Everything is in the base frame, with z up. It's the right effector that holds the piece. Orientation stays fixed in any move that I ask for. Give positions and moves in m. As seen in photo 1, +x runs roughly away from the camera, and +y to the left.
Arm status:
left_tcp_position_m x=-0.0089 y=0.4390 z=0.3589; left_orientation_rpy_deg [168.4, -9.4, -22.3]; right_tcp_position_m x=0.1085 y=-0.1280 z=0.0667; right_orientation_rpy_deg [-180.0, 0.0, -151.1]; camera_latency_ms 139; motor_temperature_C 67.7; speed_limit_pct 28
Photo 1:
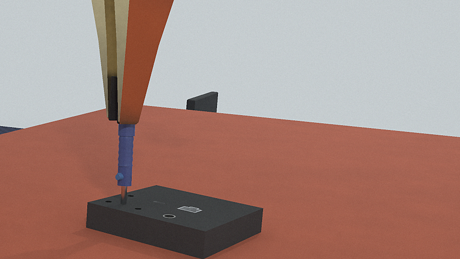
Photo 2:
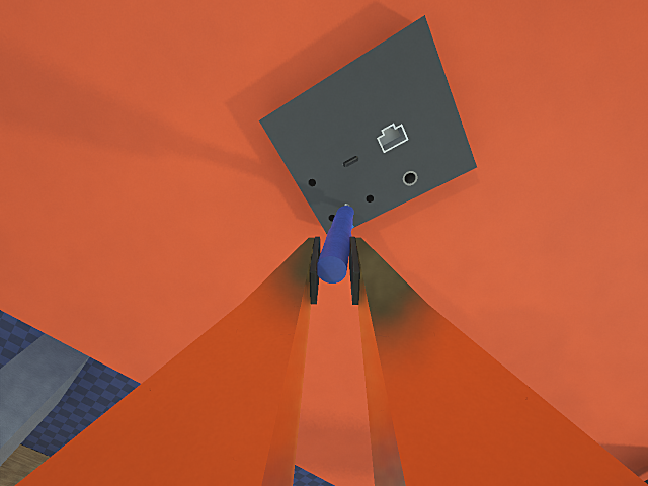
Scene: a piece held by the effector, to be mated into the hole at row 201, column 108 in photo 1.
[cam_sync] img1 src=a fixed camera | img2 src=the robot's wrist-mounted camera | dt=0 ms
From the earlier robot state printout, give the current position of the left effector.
x=-0.0089 y=0.4390 z=0.3589

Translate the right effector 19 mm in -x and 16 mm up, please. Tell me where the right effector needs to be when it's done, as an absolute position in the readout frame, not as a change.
x=0.0895 y=-0.1280 z=0.0827
